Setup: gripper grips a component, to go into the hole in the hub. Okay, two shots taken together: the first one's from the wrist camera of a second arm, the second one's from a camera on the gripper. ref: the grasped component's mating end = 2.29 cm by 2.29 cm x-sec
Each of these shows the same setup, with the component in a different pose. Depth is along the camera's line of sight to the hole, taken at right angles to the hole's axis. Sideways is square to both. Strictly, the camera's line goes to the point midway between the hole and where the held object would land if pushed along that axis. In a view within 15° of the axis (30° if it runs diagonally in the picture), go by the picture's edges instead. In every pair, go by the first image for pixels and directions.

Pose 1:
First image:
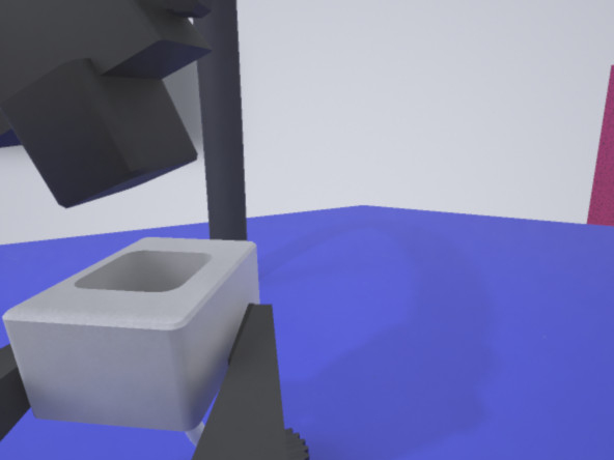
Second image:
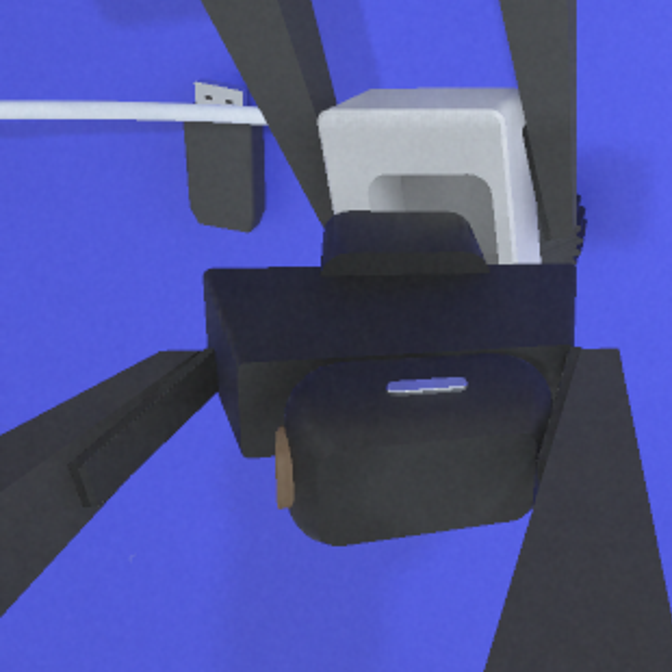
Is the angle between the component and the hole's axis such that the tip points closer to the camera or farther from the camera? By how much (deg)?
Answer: 12° closer
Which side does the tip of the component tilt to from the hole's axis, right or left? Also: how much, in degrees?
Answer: 18° right
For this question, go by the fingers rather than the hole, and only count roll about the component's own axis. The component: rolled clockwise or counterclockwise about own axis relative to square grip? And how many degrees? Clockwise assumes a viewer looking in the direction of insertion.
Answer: 8° clockwise
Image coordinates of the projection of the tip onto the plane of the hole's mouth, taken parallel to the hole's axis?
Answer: x=150, y=268

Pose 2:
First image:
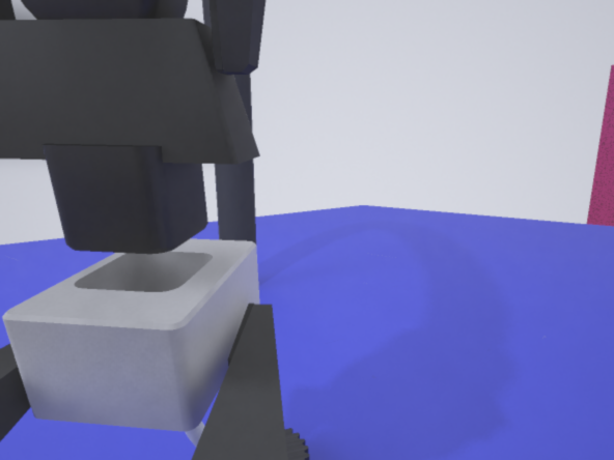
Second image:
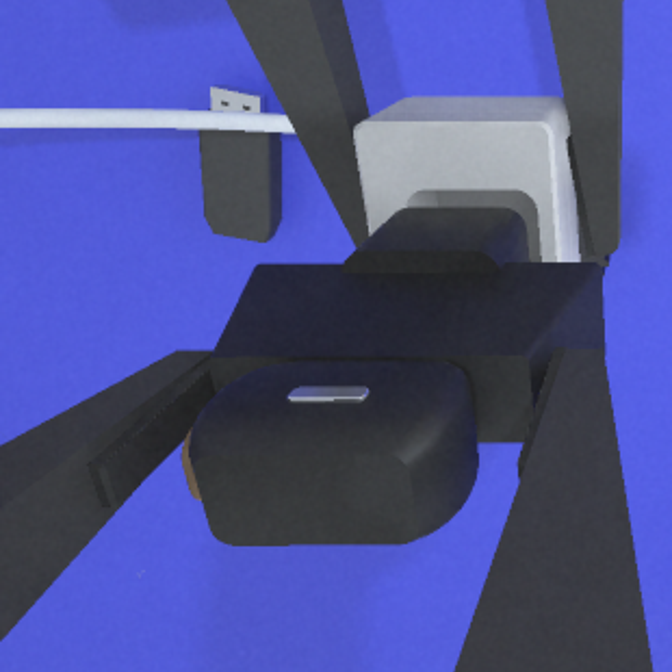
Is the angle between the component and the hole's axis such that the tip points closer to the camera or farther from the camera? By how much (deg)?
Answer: 0°
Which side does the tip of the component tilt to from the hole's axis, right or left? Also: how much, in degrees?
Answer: 0°
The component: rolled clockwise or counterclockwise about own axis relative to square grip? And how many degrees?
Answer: 0°
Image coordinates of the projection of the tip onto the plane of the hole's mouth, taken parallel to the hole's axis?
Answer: x=149, y=268

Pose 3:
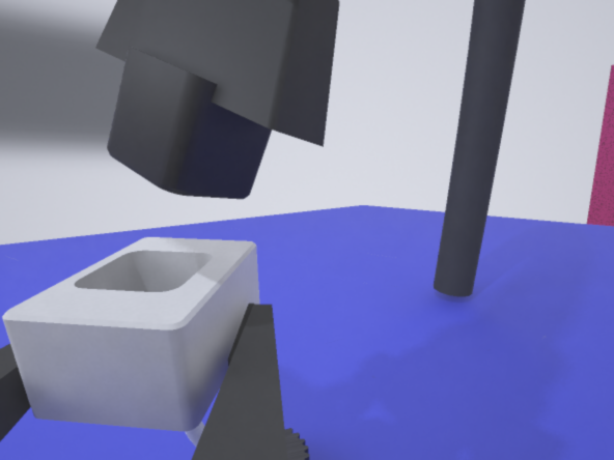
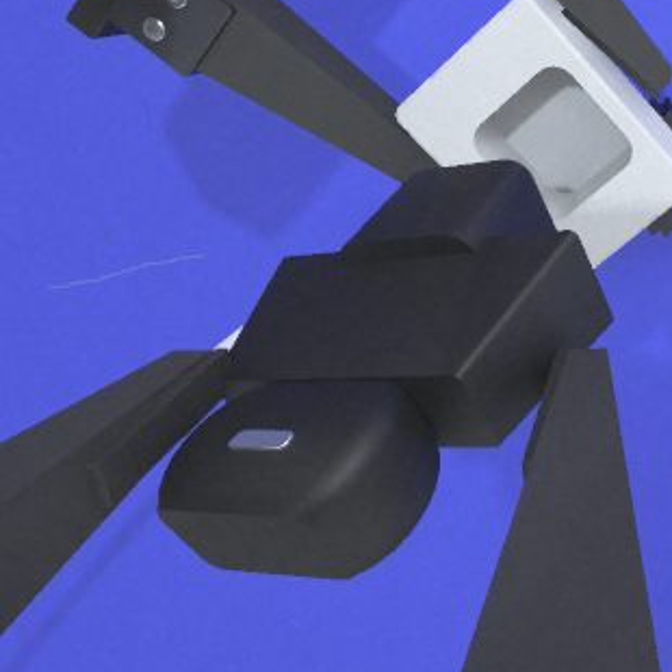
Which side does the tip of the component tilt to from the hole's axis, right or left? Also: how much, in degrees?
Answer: 20° left
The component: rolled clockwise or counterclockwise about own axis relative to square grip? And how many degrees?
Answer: 16° counterclockwise
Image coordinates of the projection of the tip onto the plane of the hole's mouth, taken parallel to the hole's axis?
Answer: x=193, y=269

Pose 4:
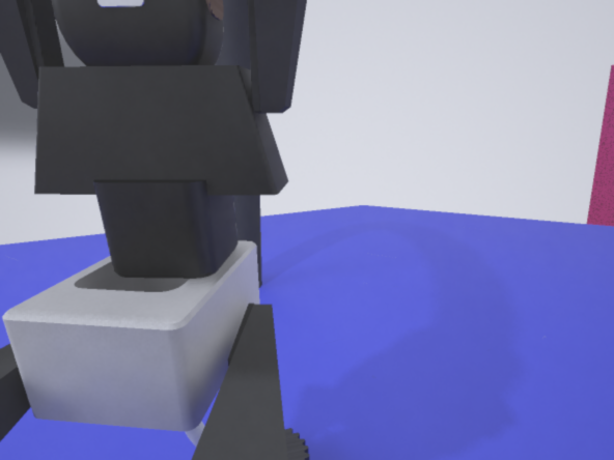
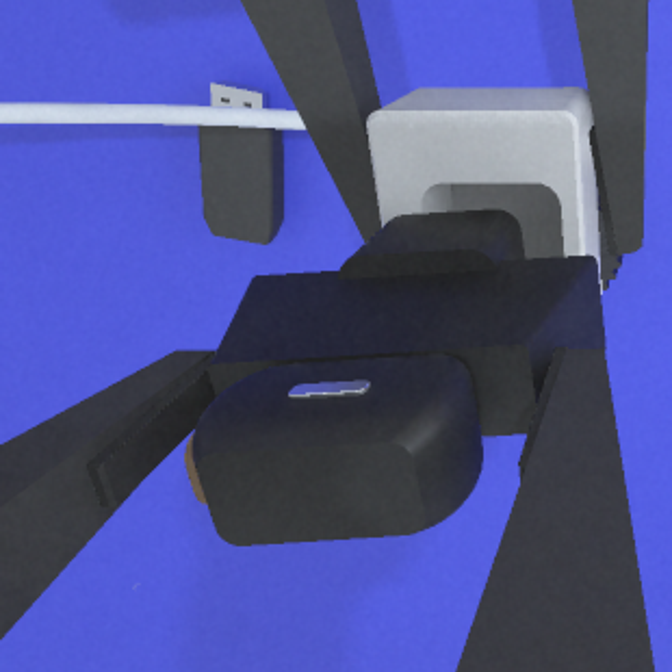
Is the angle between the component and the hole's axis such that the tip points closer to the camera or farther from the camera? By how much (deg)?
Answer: 1° farther
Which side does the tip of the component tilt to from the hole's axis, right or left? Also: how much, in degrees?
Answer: 1° right
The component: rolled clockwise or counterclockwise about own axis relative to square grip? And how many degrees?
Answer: 3° counterclockwise
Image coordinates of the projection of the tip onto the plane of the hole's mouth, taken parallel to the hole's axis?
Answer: x=182, y=263

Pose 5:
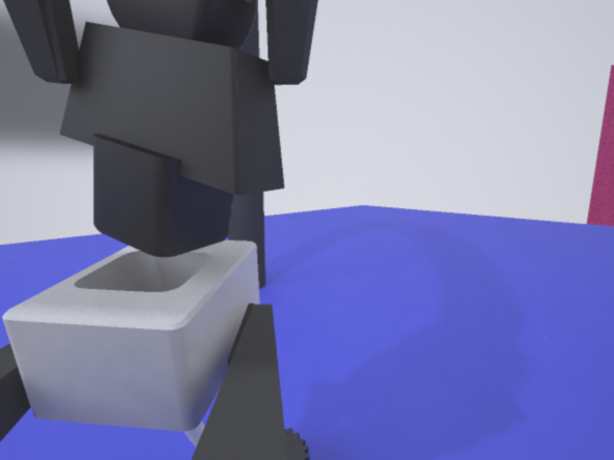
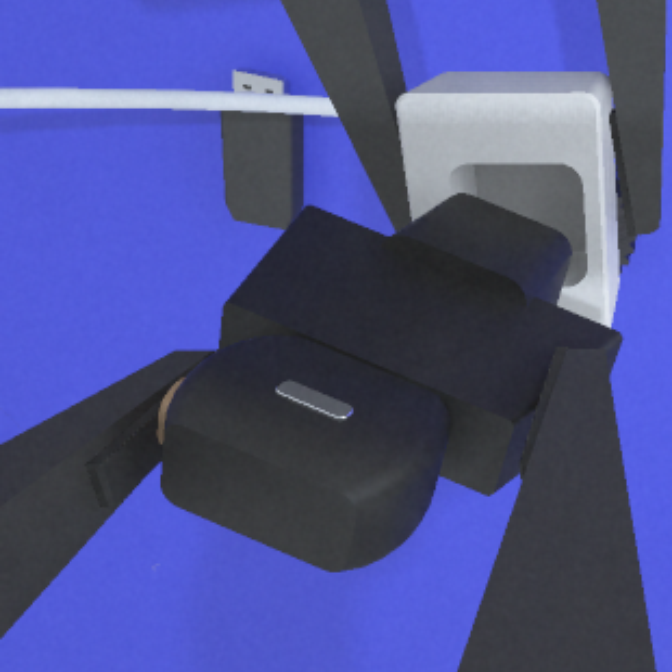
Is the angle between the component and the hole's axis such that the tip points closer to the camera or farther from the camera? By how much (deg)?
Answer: 6° farther
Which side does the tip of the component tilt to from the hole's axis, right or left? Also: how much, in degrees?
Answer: 10° left
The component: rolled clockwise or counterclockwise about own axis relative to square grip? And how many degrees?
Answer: 19° clockwise
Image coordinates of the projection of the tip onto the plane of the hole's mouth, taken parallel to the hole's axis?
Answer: x=169, y=261

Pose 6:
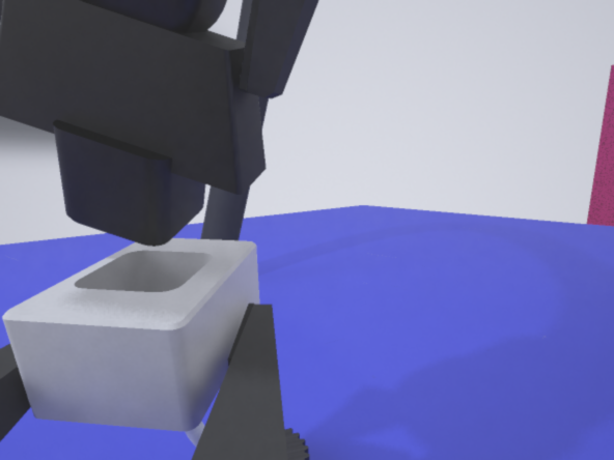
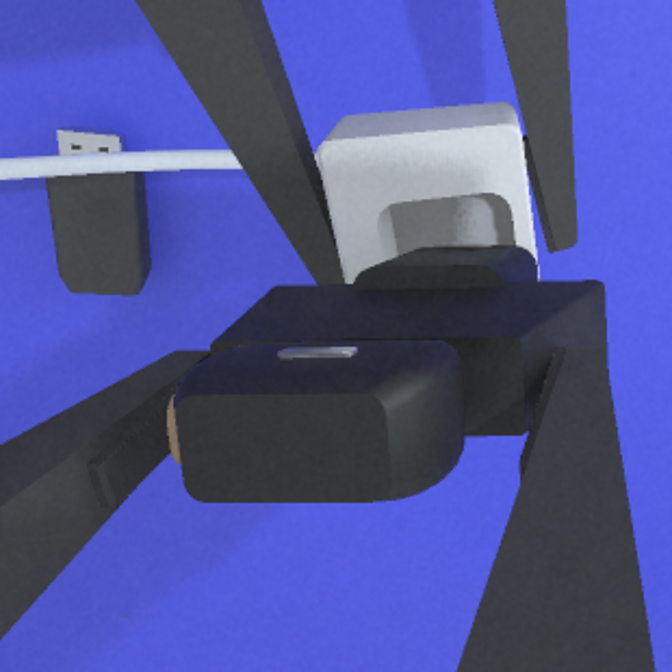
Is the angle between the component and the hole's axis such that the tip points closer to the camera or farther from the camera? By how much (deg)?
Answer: 20° farther
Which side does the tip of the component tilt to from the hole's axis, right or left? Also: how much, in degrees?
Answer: 6° left
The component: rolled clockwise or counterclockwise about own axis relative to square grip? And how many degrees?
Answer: 1° counterclockwise
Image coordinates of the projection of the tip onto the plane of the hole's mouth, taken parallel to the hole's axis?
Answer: x=149, y=259
